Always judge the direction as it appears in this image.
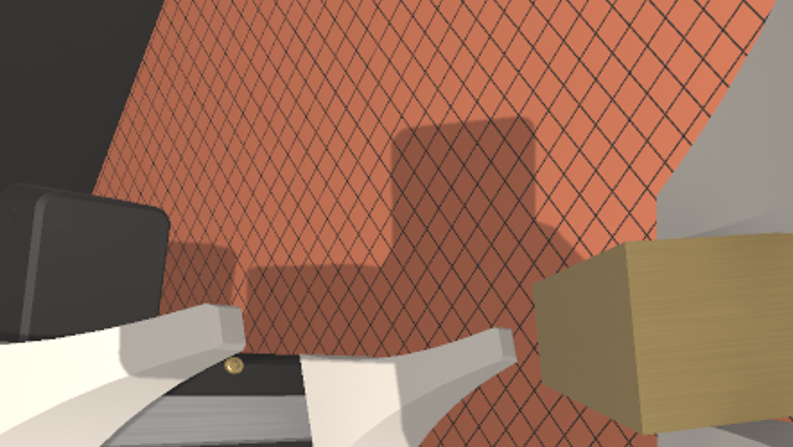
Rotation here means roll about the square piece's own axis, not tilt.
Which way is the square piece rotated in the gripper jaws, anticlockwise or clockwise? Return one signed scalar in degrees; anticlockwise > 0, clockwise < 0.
5
